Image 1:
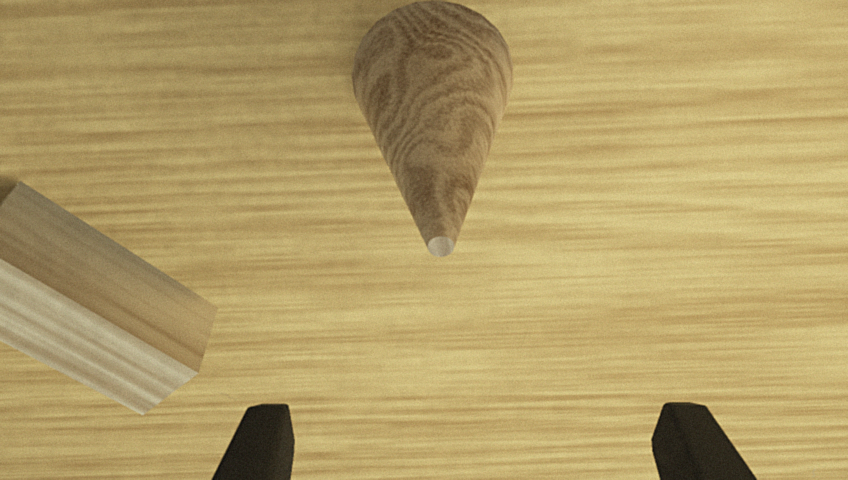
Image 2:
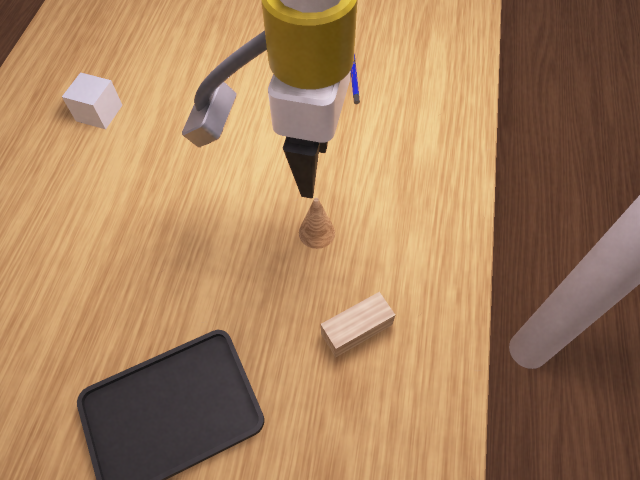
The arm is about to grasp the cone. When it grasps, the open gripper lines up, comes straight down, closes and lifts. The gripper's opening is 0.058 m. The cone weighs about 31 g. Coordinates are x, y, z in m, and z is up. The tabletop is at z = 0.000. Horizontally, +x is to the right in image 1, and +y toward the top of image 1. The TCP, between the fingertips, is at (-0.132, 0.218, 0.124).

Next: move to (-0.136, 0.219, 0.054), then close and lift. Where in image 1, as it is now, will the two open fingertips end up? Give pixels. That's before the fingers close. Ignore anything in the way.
(315, 170) and (563, 171)

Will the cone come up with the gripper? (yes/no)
yes

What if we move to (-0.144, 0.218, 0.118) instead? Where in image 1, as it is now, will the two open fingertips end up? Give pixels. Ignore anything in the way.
(226, 392) and (576, 391)

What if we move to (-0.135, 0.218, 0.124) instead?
(271, 424) and (636, 422)
